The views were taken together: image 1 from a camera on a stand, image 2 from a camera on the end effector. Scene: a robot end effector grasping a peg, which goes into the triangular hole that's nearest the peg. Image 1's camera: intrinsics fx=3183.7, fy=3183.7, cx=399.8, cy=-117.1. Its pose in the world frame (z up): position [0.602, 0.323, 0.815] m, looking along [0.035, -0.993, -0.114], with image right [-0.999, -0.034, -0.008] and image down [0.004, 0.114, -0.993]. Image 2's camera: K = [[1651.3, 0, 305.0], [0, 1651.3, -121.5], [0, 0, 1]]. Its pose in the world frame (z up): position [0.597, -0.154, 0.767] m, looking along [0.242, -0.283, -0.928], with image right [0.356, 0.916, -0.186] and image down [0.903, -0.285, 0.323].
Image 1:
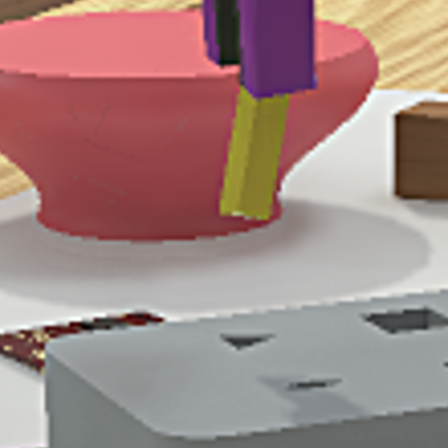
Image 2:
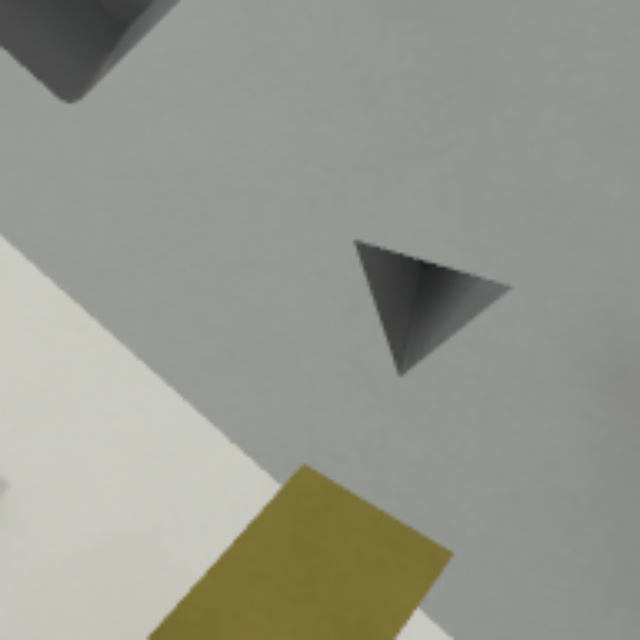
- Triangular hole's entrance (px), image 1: [244, 340]
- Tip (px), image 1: [241, 215]
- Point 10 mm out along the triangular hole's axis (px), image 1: [243, 280]
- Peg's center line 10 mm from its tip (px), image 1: [252, 154]
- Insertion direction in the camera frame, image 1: [0.01, 0.99, 0.11]
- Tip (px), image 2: [365, 545]
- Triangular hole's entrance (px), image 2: [421, 302]
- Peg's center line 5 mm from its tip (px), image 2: [316, 608]
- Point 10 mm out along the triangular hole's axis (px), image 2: [399, 405]
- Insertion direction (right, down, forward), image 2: [0.19, -0.32, 0.93]
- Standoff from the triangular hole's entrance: 21 mm
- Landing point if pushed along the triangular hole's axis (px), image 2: [417, 305]
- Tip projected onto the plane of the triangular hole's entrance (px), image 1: [243, 340]
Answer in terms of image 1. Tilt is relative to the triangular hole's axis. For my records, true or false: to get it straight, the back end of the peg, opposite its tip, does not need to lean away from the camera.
True
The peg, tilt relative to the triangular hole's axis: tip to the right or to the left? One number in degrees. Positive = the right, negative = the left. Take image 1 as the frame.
-11
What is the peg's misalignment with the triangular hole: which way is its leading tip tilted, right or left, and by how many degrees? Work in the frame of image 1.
Left, 11 degrees
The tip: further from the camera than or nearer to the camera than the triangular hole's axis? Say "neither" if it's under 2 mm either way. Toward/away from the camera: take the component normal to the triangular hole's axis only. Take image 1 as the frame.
neither
